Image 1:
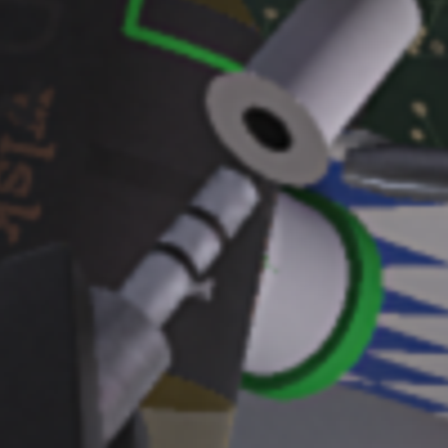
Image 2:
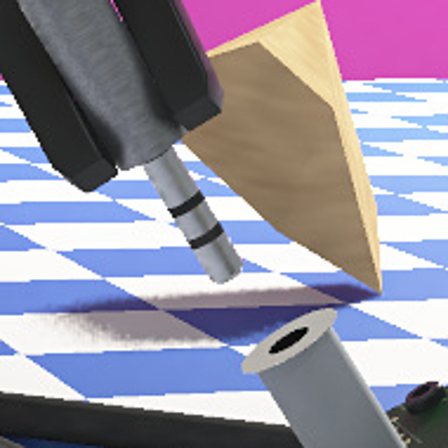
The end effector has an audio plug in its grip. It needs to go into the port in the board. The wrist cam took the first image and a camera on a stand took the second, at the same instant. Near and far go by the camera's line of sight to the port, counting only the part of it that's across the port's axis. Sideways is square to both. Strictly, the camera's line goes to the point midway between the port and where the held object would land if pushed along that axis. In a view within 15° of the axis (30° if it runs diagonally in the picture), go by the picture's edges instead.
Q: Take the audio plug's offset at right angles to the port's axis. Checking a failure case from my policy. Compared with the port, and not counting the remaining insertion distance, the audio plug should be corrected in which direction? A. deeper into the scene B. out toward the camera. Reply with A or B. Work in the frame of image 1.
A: A
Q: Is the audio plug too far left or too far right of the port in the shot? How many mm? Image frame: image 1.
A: Right, 1 mm
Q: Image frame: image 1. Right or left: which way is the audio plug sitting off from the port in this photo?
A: right
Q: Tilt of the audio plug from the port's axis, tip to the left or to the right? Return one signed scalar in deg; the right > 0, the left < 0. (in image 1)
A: -1
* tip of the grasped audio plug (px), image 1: (239, 183)
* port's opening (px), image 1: (267, 129)
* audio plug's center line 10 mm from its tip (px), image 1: (157, 286)
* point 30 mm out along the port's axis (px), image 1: (11, 437)
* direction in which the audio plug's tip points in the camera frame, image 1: [0.52, -0.56, 0.65]
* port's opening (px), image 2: (288, 340)
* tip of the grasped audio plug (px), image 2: (230, 277)
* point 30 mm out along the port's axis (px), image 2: (118, 66)
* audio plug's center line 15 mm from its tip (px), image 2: (147, 140)
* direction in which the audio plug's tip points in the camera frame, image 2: [0.51, 0.83, 0.25]
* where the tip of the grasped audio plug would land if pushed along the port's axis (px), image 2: (270, 341)
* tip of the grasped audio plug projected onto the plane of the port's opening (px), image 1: (295, 115)
